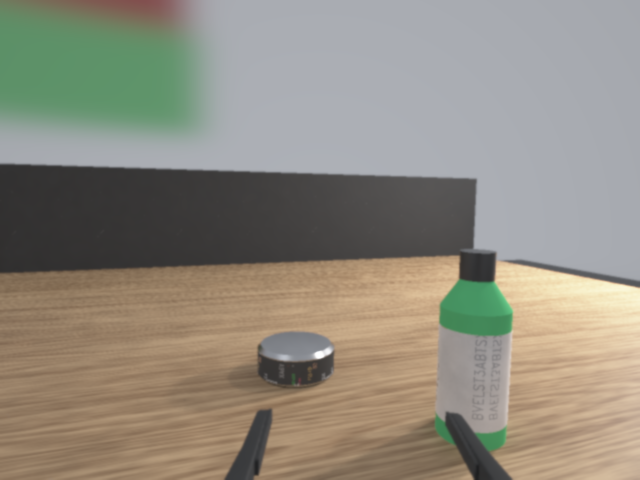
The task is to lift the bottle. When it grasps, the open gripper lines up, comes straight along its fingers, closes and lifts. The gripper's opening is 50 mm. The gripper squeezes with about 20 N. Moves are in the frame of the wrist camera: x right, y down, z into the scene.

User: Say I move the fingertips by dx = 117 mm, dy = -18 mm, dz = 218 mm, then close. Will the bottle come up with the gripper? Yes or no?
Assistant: Yes

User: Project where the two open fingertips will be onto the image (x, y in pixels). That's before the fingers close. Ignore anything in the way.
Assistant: [445, 279] and [506, 280]

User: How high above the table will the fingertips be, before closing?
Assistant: 128 mm
